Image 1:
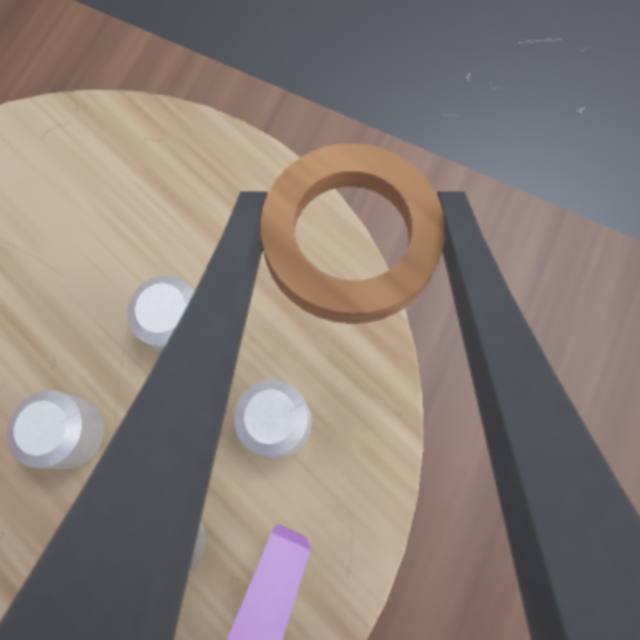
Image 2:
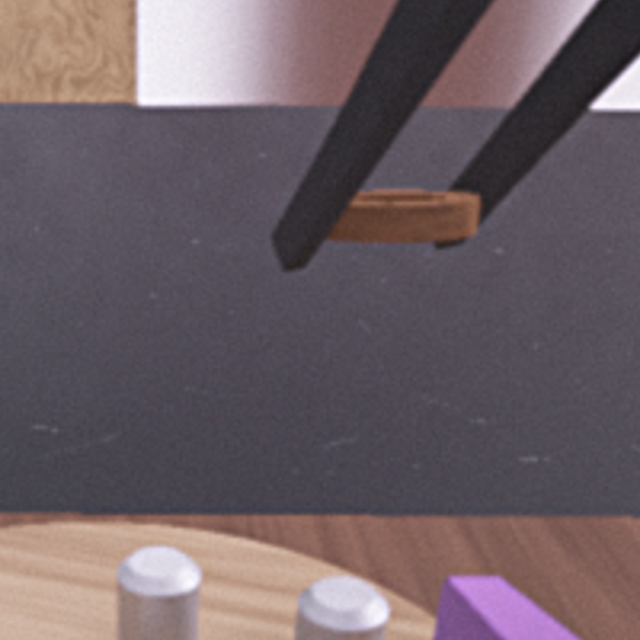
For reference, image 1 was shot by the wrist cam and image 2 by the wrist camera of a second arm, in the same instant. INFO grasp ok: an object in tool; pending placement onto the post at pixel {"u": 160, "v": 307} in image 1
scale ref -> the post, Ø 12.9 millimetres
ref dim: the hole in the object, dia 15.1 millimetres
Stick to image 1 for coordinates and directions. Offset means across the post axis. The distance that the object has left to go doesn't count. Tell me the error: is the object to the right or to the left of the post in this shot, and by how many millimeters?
To the right, 35.0 millimeters
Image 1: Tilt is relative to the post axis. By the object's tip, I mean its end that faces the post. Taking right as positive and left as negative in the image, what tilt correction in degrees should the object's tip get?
3°
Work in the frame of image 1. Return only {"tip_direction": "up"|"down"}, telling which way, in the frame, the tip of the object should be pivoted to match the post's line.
{"tip_direction": "up"}
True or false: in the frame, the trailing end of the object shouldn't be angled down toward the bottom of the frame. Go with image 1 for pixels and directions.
False
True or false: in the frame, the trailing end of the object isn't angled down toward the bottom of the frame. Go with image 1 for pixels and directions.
True
